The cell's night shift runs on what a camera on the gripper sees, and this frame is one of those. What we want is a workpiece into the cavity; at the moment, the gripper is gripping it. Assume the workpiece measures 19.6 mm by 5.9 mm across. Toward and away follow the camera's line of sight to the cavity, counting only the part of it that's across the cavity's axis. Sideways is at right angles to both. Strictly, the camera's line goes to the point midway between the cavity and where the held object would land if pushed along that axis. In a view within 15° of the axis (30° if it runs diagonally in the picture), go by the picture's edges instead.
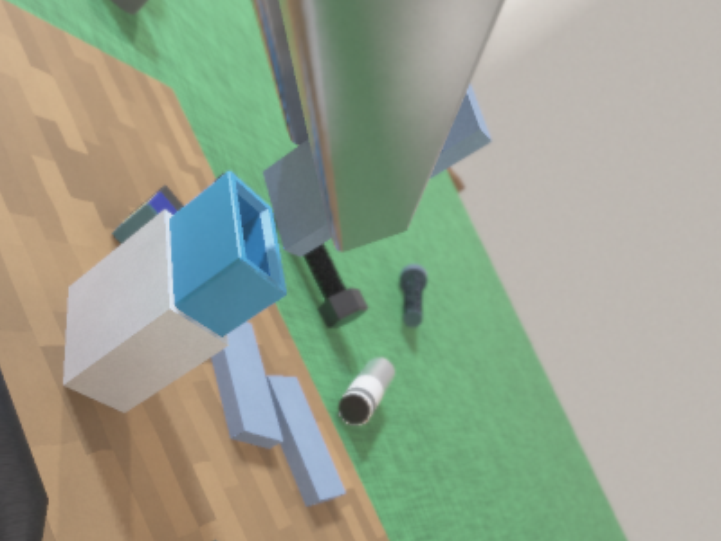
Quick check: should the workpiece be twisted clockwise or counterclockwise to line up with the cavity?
clockwise

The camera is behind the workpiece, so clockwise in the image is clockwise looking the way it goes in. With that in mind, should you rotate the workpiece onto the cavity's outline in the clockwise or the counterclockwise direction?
Rotate it in the clockwise direction.

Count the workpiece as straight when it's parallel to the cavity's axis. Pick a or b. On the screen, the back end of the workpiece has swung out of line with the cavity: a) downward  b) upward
a

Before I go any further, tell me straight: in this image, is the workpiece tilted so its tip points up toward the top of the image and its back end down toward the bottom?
Yes

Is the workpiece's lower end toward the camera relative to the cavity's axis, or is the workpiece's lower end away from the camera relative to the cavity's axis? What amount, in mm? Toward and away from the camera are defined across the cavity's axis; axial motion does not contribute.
away, 0.2 mm

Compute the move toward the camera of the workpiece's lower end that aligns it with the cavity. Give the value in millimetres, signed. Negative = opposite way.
0.2

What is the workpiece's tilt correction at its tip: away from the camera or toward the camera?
The tip needs 7° toward the camera.

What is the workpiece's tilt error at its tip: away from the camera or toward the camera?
The tip is off by 7° away from the camera.
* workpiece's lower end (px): (281, 214)
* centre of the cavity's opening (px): (258, 231)
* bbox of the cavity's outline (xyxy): [240, 187, 276, 277]
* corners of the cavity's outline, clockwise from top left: (240, 187), (264, 209), (276, 277), (250, 256)
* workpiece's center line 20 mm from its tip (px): (355, 166)
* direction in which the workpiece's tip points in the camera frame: [-0.78, 0.34, 0.52]

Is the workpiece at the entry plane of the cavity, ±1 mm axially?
no
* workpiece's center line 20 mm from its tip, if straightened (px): (355, 160)
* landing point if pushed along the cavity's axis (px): (258, 231)
